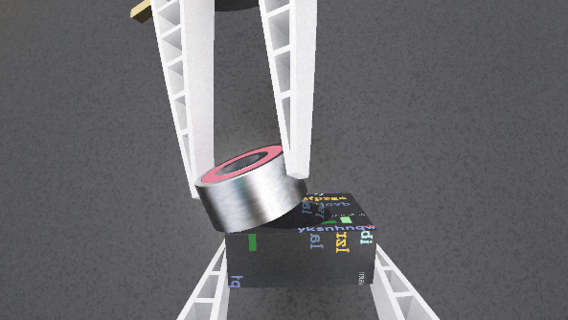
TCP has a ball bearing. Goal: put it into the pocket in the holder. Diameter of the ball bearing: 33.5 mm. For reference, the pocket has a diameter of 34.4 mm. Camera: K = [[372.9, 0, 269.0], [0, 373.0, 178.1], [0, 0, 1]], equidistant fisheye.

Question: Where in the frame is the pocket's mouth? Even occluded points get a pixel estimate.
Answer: [286, 212]

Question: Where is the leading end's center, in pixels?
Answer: [259, 206]

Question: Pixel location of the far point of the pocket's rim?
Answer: [285, 199]

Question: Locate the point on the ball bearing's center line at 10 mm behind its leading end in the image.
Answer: [248, 179]

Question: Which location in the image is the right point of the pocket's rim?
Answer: [330, 211]

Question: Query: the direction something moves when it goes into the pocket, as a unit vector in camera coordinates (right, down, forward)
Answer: [0.02, 0.97, 0.23]

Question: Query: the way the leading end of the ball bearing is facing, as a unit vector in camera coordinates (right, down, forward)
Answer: [0.36, 0.90, 0.25]

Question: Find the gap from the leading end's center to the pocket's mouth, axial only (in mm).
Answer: 9

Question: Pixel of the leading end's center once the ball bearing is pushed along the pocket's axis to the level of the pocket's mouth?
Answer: [260, 231]

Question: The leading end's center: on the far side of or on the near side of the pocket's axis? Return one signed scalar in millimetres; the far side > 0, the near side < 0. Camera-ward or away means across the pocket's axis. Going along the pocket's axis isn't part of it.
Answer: -20

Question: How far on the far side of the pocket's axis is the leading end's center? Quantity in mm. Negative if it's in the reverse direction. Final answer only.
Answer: -20

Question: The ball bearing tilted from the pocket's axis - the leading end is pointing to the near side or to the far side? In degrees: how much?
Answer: 2 deg to the far side

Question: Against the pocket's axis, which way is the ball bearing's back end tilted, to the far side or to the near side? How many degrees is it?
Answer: 2 deg to the near side
